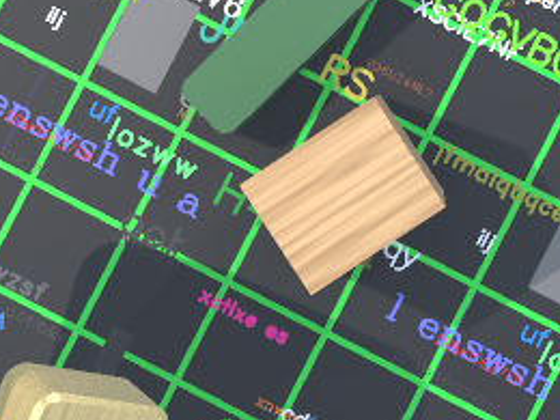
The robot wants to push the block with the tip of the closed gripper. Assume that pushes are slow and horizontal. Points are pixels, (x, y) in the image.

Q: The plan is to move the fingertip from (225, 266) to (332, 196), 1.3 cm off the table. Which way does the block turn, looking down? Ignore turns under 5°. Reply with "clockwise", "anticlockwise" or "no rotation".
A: no rotation
